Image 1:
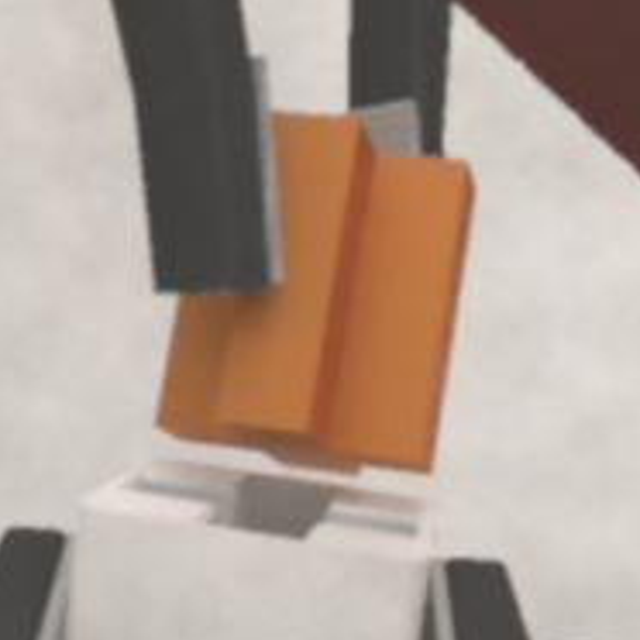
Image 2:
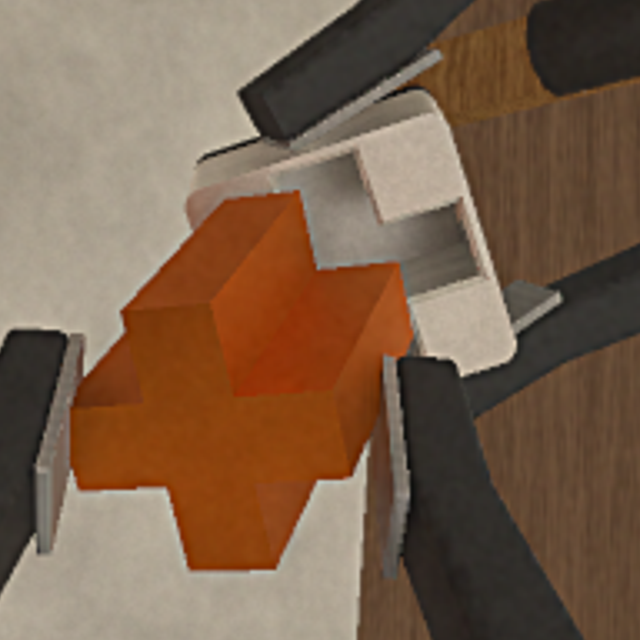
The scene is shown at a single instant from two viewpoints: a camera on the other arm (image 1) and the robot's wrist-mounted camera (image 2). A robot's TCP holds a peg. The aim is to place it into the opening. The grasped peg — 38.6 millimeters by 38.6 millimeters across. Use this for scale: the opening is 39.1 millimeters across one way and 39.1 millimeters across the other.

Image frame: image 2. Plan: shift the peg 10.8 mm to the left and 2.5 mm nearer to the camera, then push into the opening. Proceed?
No. That move goes the wrong way. Swing the peg's back end 16° to the right and 4° nearer to the camera, pivoting on its leading end. Roll it 7° anticlockwise, as seen from its back end. Move the peg 10.8 mm to the right and 2.5 mm nearer to the camera. Then slide it straight in.

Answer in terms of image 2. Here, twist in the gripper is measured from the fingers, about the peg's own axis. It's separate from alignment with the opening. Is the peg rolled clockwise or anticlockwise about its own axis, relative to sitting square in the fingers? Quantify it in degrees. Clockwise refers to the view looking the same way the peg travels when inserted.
17° anticlockwise
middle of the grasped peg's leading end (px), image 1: (293,451)
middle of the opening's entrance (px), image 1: (274,503)
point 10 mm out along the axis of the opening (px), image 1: (284,430)
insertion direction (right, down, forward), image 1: [-0.13, 0.98, 0.13]
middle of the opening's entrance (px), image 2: (352,278)
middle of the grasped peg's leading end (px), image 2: (287,309)
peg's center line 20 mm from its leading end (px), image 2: (251,364)
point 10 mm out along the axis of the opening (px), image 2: (355,297)
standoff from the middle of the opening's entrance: 5.7 mm
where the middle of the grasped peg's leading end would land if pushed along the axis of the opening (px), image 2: (287,298)
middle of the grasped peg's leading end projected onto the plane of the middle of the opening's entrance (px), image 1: (288,490)

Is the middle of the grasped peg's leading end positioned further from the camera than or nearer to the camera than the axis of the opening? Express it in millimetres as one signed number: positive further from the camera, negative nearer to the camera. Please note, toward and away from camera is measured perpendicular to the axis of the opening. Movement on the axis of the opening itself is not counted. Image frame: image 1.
11.0
